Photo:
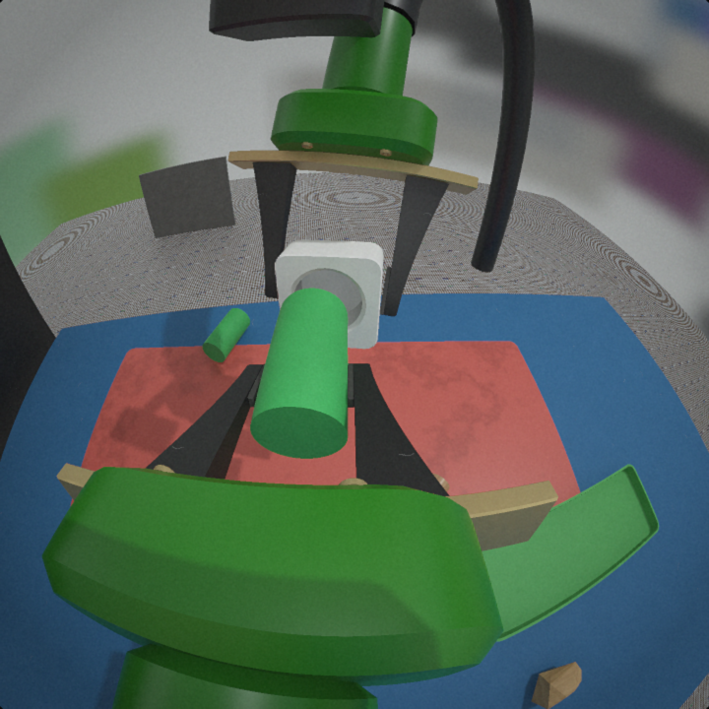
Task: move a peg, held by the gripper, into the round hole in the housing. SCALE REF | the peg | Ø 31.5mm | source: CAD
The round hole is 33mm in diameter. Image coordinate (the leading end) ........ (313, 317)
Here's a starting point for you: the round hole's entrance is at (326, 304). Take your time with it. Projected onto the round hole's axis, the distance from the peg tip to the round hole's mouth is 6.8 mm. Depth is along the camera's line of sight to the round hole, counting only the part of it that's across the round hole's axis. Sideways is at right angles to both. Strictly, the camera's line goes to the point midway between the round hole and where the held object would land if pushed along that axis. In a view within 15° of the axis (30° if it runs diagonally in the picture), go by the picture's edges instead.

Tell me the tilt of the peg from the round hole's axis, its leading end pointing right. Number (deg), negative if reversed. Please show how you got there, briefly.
Leading end at (313, 317)
50 mm back along its center line: (302, 405)
If it were straight, that would be at (283, 397)
The difference has a component of 19.9 px right
At about 2.94 px/mm, that's 19.9 / 2.94 = 6.8 mm
Its tail end leans asin(6.8 / 50) = 8° that way, so its leading end points left
Final answer: -8

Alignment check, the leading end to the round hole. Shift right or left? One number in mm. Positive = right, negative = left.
3.6

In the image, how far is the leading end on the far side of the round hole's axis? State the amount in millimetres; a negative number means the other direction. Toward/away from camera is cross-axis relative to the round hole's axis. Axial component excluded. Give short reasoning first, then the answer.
Leading end at (313, 317), round hole at (326, 304)
Gap along the axis ≈ 6.8 mm
Pushed straight in, it lands at (316, 309)
Its miss has a component of 8.7 px away from the camera
Scale that way ≈ 1.78 px/mm
Offset = 8.7 / 1.78 = 4.9 mm
Final answer: 4.9

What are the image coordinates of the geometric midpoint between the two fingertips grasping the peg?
(307, 367)

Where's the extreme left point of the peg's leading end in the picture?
(280, 308)

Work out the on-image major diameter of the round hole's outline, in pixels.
70 px

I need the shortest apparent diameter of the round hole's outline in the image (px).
59 px

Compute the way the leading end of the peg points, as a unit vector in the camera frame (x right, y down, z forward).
[-0.02, -0.69, 0.73]

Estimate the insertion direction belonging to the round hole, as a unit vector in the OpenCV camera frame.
[0.10, -0.63, 0.77]
